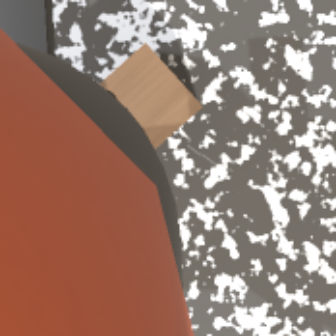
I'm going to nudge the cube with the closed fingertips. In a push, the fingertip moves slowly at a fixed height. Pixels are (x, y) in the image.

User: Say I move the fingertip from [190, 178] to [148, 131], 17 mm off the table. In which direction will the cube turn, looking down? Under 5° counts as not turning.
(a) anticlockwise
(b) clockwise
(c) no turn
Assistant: b
